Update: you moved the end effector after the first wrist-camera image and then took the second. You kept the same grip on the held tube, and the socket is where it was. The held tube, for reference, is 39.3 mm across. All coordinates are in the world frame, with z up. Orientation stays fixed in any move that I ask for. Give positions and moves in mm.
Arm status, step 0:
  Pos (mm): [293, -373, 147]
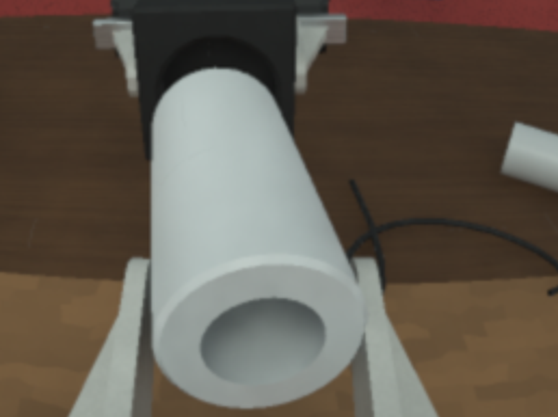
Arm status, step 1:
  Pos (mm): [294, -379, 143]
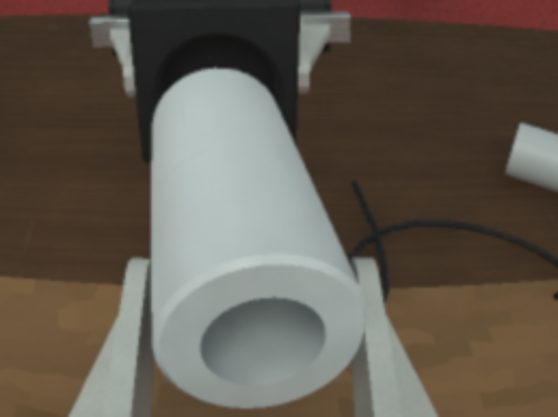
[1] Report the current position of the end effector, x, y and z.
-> [294, -379, 143]
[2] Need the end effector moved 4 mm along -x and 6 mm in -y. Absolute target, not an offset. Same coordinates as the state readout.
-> [290, -385, 143]
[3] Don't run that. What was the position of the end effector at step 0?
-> [293, -373, 147]
